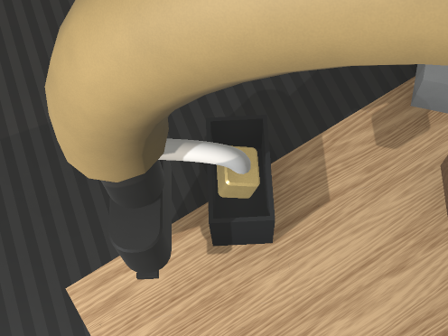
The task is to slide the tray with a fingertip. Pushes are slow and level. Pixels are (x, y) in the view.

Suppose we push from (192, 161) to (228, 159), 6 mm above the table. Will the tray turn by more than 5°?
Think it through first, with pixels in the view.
In the view, it goes mostly right.
The center of mass is at (239, 183). Projected to the push's height, it's at (239, 191).
The push's line passes above the center of mass.
Pushing right, above the center of mass, turns it clockwise.
Answer: Yes.
